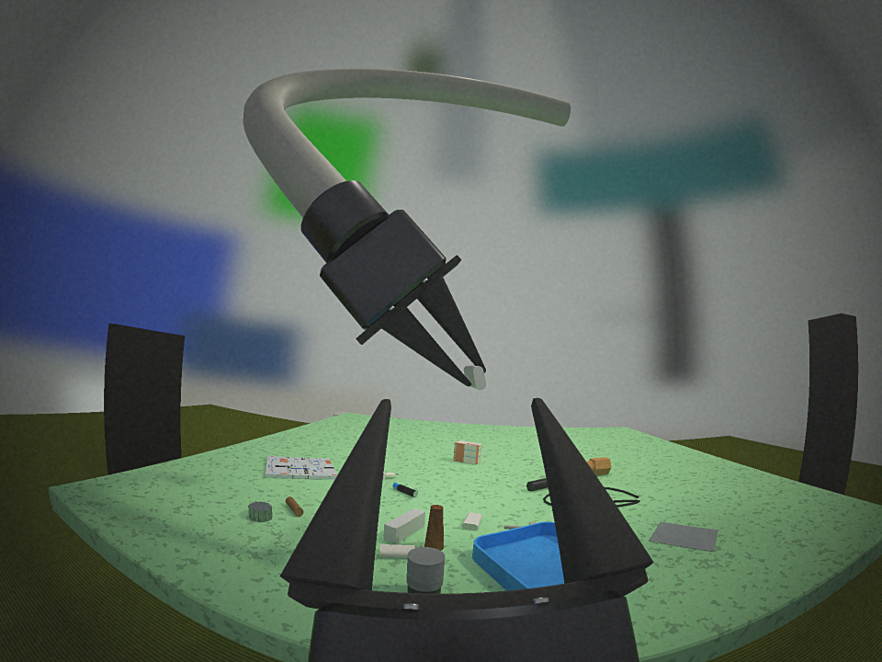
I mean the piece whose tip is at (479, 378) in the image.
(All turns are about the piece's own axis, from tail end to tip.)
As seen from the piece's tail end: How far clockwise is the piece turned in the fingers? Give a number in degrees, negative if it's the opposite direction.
-29
